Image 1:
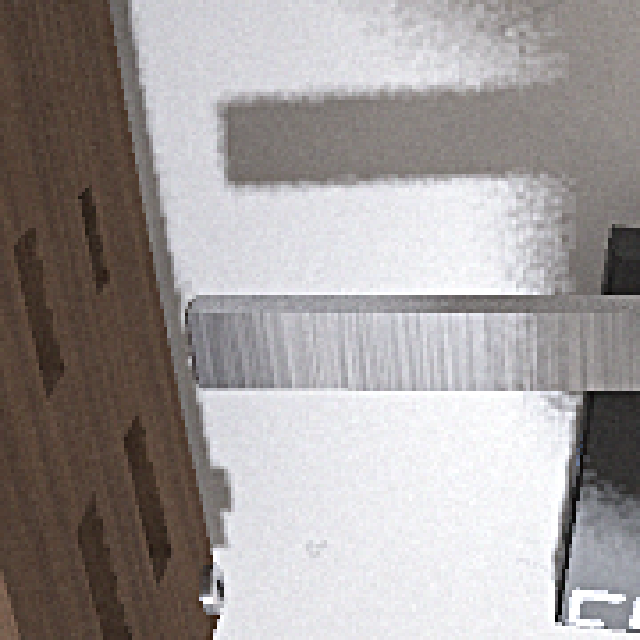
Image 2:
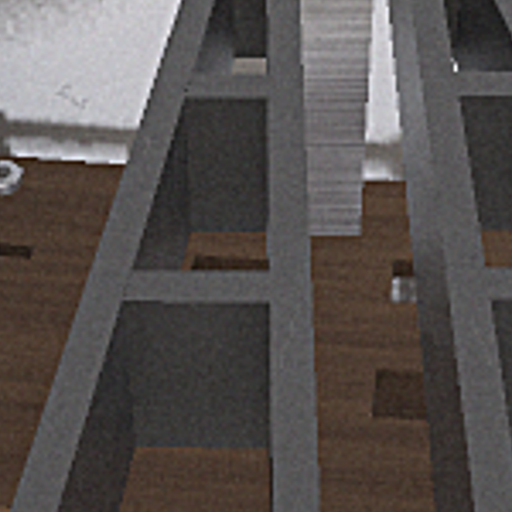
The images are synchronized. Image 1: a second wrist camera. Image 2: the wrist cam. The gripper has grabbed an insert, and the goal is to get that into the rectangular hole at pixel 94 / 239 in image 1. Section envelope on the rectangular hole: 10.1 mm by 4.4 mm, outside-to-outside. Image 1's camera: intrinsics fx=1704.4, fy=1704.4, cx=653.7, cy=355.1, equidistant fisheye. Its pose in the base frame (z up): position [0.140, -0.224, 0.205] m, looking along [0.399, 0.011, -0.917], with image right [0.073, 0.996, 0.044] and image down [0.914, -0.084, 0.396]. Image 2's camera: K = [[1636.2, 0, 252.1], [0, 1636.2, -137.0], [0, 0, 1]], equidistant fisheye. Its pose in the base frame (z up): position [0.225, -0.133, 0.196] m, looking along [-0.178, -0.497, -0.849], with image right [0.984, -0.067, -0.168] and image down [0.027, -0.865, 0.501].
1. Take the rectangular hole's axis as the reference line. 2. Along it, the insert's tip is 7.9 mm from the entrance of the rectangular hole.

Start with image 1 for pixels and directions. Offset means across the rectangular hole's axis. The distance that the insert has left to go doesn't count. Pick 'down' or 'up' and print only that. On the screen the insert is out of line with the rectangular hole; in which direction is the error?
down
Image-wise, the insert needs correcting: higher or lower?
Higher
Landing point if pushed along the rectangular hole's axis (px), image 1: (115, 349)
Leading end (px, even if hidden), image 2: (321, 229)
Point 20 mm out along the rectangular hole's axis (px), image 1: (293, 219)
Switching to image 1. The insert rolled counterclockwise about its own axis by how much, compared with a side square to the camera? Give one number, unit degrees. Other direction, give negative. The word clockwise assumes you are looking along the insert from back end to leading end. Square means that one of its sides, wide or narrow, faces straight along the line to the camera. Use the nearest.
32.6
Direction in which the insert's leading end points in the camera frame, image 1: [-1.00, 0.00, 0.00]
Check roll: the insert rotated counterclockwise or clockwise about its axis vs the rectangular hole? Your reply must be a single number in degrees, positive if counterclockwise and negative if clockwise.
9.6
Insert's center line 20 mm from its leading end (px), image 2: (326, 105)
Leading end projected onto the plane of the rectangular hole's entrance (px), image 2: (324, 276)
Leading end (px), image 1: (191, 342)
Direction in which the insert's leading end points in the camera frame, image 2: [0.00, 0.84, 0.55]
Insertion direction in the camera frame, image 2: [0.07, 0.87, 0.50]
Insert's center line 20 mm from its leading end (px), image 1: (391, 343)
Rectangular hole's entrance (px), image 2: (231, 269)
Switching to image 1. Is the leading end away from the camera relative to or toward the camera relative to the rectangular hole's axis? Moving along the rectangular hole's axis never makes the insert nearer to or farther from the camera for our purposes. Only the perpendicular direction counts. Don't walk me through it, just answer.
Away
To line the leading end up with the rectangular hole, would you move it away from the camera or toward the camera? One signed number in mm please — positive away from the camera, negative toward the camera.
-3.8
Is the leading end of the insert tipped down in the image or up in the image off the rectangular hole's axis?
Up
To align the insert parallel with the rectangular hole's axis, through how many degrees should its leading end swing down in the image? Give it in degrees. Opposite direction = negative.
4.9
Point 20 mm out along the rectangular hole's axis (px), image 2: (218, 147)
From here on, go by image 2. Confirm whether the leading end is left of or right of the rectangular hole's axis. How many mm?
11.3 mm right
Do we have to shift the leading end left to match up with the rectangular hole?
Yes
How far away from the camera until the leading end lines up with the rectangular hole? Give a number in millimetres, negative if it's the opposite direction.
2.6
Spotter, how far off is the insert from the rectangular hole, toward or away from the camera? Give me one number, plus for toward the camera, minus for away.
+2.6 mm
